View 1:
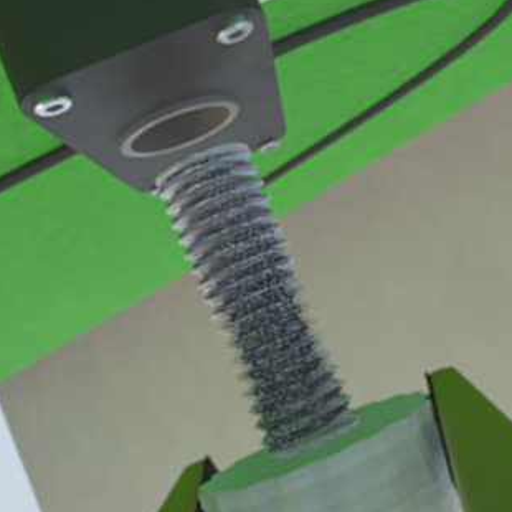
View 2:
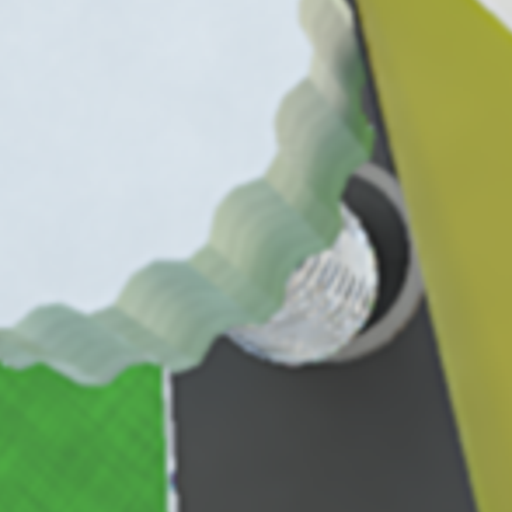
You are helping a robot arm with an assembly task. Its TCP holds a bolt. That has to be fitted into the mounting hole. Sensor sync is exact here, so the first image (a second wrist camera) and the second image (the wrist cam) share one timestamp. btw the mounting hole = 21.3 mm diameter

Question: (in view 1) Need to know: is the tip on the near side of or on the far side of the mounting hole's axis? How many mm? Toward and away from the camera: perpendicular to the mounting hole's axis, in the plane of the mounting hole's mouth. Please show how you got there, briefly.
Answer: View 1: tip at (201,162), mounting hole at (180,130)
View 2: tip at (297,280), mounting hole at (326,254)
Let g be the gap along the axis, d the offset away from view 1's camera, and s the offset to the right in view 1
s ≈ 1.3 mm
In view 1 it looks 7.0 mm out along the axis: 0.96 g + 0.28 d = 7.0
In view 2 it looks -4.6 mm across the axis (right is positive): 0.66 d - 0.75 s = -4.6
Solving: g = 8.9 mm, d = -5.5 mm
Final answer: 5.5 mm to the near side
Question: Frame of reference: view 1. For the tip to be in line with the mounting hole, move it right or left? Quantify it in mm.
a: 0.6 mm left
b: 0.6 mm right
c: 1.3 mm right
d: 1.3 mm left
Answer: d
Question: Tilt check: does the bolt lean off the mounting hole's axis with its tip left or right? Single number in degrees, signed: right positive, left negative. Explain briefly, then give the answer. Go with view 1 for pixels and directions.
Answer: Tip at (201,162)
50 mm back along its center line: (299,402)
If it were straight, that would be at (298,402)
The difference has a component of 1.2 px right
At about 5.24 px/mm, that's 1.2 / 5.24 = 0.2 mm
Its rear end leans asin(0.2 / 50) = 0° that way
Final answer: 0
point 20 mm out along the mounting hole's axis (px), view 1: (217,221)
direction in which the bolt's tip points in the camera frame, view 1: [-0.38, -0.92, 0.05]
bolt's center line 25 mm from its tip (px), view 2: (231,217)
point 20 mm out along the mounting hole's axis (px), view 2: (280,204)
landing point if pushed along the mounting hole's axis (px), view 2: (317,299)
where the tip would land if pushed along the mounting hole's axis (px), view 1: (184,120)
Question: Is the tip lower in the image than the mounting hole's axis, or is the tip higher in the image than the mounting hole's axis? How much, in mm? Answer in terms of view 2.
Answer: 5.4 mm lower
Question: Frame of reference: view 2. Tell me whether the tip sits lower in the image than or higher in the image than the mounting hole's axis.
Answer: lower
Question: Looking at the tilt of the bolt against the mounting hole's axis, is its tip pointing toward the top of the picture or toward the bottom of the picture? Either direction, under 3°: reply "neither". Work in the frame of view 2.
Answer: neither
